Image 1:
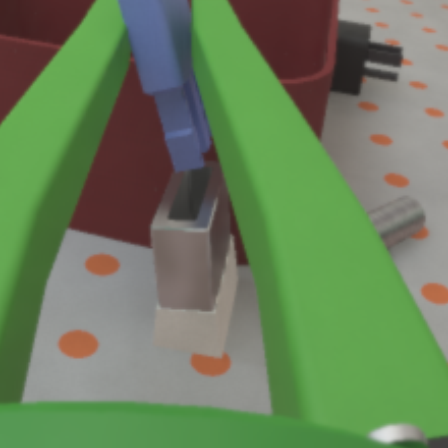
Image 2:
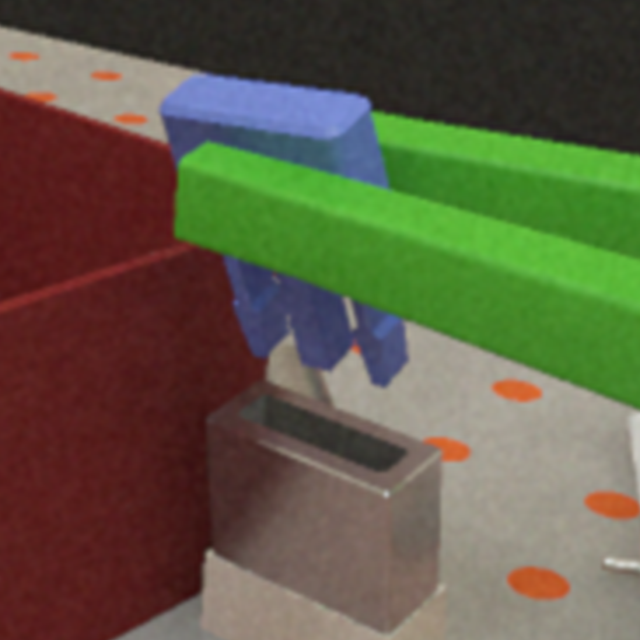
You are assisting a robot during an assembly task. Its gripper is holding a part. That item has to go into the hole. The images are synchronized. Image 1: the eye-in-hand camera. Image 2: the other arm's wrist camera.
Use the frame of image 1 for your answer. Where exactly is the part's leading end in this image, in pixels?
[196, 150]
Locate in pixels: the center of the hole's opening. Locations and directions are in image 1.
[191, 191]
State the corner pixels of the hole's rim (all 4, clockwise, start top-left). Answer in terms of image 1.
[186, 166], [213, 166], [196, 221], [166, 220]
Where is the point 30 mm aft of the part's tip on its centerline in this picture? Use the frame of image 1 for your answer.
[164, 33]
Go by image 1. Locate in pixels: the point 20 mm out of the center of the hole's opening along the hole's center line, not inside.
[185, 120]
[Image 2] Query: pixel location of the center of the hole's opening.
[321, 432]
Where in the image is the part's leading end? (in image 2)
[329, 357]
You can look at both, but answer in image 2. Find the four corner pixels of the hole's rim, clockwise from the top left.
[235, 414], [265, 393], [412, 451], [383, 475]
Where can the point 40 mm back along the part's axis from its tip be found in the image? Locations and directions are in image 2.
[264, 120]
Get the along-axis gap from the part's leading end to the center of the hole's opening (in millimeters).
11.8 mm
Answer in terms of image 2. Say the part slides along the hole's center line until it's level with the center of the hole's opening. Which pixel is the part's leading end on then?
[330, 425]
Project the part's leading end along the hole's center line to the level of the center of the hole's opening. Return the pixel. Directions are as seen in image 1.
[199, 192]
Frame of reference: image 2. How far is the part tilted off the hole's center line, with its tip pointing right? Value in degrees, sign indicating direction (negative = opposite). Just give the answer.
+12
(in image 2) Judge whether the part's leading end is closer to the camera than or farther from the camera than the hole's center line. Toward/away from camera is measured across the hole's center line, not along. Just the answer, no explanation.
Farther
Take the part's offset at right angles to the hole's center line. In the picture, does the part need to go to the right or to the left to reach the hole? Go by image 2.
It needs to go to the left.
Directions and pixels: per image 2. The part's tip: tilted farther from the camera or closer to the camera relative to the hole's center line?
Farther
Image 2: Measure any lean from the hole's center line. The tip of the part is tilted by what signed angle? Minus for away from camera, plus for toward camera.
-6°
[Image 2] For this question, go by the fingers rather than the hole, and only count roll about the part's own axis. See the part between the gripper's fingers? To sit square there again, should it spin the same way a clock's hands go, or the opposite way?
It should spin the opposite way to a clock's hands, by 11°.
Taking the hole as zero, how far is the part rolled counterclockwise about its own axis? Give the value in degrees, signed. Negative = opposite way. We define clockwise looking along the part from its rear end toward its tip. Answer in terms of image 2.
+2
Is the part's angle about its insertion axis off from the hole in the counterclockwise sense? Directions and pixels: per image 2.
Yes.
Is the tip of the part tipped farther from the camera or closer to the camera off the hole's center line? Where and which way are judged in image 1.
Closer
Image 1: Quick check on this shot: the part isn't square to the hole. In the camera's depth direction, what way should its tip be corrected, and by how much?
Away from the camera, 8°
